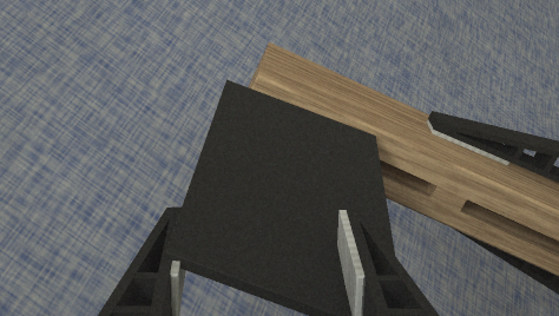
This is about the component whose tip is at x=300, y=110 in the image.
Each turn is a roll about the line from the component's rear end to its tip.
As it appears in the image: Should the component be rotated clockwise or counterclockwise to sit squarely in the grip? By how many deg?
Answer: 19° counterclockwise
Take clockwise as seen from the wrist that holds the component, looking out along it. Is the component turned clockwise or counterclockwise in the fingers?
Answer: Clockwise
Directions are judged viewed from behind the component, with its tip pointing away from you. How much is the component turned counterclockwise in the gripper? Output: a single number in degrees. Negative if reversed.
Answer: -19
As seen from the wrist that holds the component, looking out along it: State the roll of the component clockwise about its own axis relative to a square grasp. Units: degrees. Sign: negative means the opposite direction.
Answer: 19
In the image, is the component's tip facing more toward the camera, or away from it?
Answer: Away
